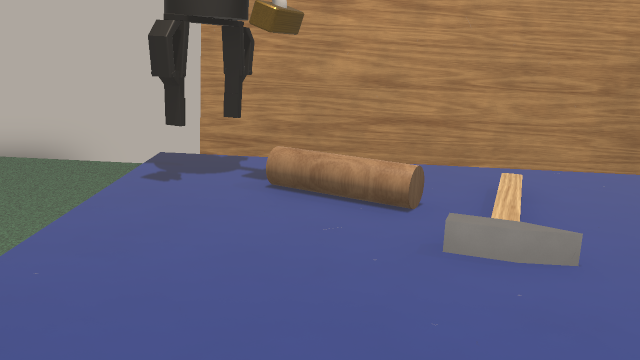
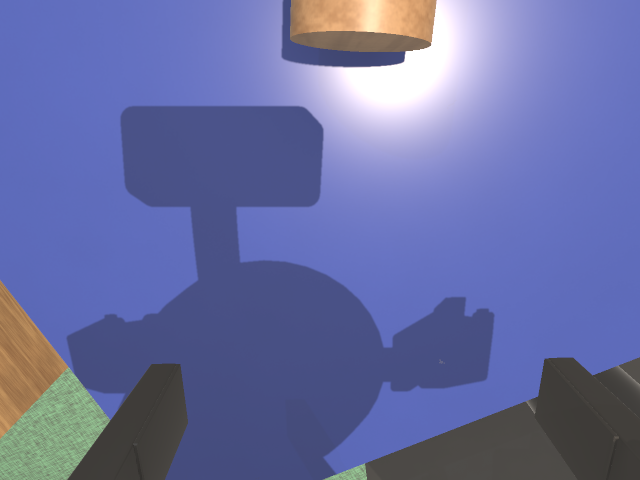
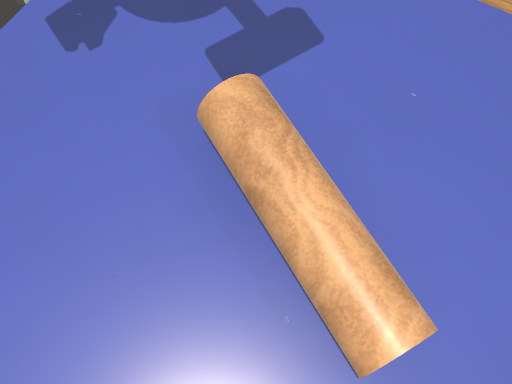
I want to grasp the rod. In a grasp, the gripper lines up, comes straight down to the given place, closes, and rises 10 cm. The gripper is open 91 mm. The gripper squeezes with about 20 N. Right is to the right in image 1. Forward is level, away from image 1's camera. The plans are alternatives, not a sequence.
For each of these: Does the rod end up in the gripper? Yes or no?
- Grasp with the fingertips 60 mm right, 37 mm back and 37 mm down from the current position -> No
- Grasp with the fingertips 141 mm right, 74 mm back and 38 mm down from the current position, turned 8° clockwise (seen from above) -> Yes
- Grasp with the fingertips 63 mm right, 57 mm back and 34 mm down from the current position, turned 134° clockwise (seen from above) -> No
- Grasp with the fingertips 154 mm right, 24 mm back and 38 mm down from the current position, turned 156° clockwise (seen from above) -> No
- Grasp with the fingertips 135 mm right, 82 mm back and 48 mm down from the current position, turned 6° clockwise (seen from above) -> Yes
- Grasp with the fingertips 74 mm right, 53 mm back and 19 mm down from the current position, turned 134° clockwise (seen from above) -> No
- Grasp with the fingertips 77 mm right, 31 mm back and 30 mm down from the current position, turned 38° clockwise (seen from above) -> No
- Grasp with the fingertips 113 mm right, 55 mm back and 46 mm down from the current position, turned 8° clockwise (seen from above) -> Yes
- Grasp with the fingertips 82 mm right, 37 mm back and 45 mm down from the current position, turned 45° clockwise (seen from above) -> No
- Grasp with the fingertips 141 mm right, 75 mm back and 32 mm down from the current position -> Yes
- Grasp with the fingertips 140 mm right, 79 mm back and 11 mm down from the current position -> No
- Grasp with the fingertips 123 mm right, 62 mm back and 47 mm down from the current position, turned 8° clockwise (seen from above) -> Yes
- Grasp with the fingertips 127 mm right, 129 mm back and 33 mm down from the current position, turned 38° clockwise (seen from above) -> No
